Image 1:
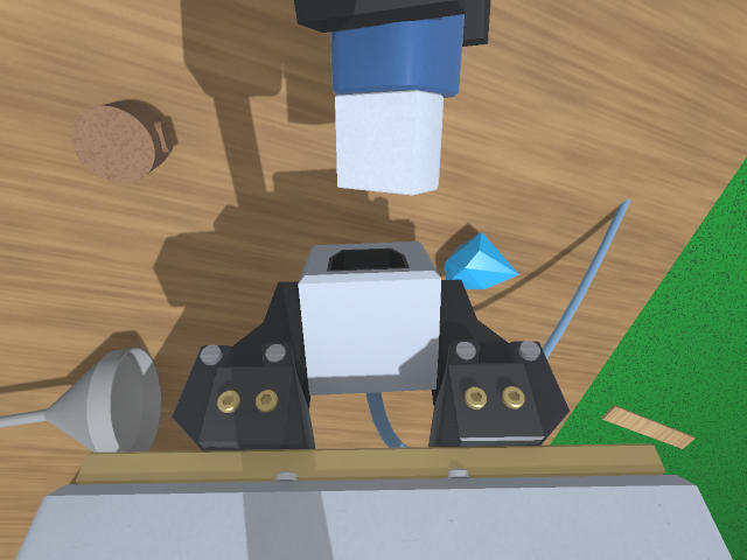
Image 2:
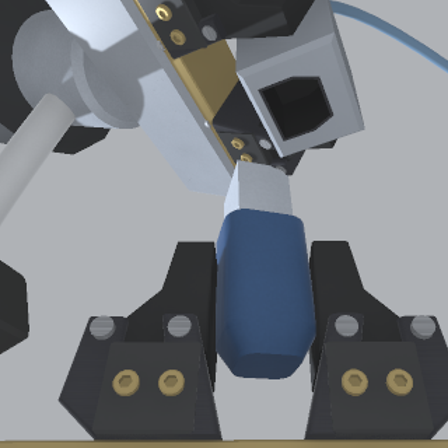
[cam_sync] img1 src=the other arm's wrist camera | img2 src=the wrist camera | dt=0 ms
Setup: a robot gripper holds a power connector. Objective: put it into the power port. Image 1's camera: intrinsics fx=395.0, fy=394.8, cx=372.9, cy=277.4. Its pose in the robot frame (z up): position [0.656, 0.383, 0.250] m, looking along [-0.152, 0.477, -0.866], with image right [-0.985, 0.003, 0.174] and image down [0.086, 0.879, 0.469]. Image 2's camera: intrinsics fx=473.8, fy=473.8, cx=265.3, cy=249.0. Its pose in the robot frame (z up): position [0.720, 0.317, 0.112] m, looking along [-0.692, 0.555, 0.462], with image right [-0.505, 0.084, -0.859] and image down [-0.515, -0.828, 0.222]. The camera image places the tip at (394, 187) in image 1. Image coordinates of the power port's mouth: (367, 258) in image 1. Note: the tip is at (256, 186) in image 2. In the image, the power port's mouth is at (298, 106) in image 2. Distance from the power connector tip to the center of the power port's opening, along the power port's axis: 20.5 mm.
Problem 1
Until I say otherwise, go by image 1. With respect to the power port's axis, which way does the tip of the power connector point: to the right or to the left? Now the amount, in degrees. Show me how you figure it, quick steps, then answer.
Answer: Tip at (394, 187)
20 mm back along its center line: (396, 78)
If it were straight, that would be at (393, 78)
The difference has a component of 3.1 px to the right
At about 5.37 px/mm, that's 3.1 / 5.37 = 0.6 mm
Its tail end leans asin(0.6 / 20) = 2° that way, so its tip points to the left
So: 2° left
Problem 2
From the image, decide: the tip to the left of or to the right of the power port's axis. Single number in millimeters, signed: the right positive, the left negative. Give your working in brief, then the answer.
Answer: Tip at (394, 187), power port at (367, 258)
Gap along the axis ≈ 20.5 mm
Pushed straight in, it lands at (394, 280)
Its miss has a component of 26.9 px to the right
Scale that way ≈ 4.14 px/mm
Offset = 26.9 / 4.14 = 6.5 mm
So: 6.5
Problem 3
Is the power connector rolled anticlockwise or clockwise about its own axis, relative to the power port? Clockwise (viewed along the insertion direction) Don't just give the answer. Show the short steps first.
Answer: Across its tip, its midline runs from (360, 184) to (433, 191)
Matched to the power port, that would run from (350, 187) to (437, 187)
So it's rolled about 39° clockwise
So: Clockwise
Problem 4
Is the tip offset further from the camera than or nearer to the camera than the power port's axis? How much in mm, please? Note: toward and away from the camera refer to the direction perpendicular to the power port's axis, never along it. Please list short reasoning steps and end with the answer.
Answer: Image 1: tip at (394, 187), power port at (367, 258)
Image 2: tip at (256, 186), power port at (298, 106)
Let g be the gap along the axis, d the offset away from image 1's camera, and s the offset to the right in image 1
s ≈ 6.5 mm
In image 1 it looks 14.4 mm out along the axis: 0.95 g + 0.32 d - 0.01 s = 14.4
In image 2 it looks -14.2 mm across the axis (right is positive): 0.98 d + 0.2 s = -14.2
Solving: g = 20.6 mm, d = -15.8 mm
So: 15.8 mm nearer
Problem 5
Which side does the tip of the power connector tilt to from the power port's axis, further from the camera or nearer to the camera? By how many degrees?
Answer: 1° nearer
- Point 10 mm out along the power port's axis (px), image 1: (366, 220)
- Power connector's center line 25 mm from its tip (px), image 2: (260, 259)
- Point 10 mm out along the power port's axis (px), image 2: (301, 129)
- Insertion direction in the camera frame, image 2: [-0.02, -0.79, 0.61]
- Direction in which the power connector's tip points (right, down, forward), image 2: [-0.05, -0.80, 0.59]
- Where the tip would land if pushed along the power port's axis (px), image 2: (255, 139)
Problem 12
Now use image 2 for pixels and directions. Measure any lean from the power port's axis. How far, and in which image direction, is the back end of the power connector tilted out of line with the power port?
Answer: 2° to the right
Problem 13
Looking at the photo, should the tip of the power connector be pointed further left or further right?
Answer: It should be pointed further right.
